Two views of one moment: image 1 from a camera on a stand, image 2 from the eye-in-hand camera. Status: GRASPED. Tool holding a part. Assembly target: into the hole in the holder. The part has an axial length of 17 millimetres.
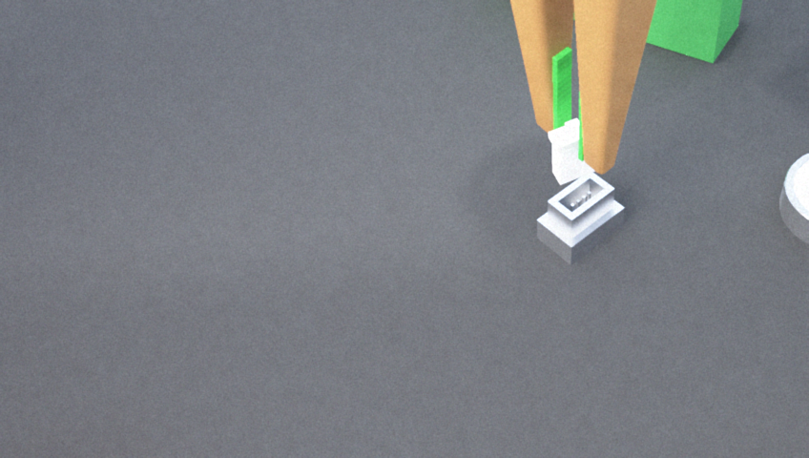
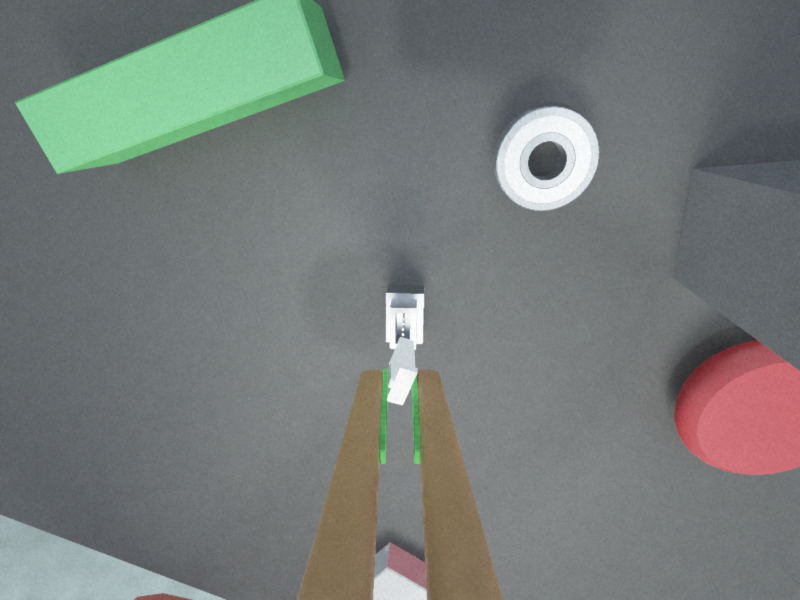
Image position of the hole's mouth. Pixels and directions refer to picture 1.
[581, 194]
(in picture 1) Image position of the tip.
[576, 170]
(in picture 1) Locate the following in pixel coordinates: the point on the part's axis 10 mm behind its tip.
[577, 147]
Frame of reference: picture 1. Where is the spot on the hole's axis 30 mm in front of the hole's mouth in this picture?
[583, 111]
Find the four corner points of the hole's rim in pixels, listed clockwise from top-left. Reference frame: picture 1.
[557, 201], [590, 177], [604, 188], [571, 212]
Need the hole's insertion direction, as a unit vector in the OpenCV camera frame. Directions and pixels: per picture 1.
[0.11, 0.63, 0.77]
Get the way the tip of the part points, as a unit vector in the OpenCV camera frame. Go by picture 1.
[0.13, 0.53, 0.84]
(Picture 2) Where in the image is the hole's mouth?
[402, 328]
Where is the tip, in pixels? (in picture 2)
[401, 351]
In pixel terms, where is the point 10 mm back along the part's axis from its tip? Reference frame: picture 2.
[401, 372]
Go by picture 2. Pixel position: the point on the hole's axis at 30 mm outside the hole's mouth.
[394, 380]
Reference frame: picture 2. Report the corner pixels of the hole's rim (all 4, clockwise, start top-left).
[395, 312], [410, 313], [410, 344], [395, 343]
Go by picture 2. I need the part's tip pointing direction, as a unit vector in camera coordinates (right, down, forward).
[0.00, -0.49, 0.87]
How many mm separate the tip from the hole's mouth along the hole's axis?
11.2 mm
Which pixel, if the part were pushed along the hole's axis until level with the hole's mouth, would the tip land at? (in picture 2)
[404, 334]
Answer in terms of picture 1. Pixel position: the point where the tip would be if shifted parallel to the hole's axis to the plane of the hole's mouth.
[576, 200]
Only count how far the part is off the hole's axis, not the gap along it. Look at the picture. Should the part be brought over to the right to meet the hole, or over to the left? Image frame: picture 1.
right
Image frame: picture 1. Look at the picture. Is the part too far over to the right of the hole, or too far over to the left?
left
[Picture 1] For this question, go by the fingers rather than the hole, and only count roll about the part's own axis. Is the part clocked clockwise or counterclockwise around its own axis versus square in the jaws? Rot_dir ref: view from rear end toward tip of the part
clockwise
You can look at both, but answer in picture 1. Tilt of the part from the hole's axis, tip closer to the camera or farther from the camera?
farther
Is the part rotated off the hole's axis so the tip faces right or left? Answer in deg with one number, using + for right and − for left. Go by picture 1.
0
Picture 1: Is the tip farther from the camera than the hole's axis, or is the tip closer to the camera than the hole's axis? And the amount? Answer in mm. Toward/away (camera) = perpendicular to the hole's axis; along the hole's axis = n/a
1.9 mm closer
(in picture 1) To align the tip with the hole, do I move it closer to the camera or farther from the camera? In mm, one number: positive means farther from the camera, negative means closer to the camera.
1.9
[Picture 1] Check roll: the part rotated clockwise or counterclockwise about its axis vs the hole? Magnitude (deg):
19° clockwise
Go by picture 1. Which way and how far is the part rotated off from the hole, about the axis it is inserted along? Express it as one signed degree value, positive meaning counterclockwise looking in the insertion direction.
-19°
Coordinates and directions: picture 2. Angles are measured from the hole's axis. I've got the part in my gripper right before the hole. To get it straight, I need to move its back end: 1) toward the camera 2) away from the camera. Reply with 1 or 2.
1
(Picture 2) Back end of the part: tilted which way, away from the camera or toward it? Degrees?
Away from the camera, 5°
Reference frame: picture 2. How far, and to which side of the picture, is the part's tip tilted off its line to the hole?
6° to the left
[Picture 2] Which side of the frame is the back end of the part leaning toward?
Right
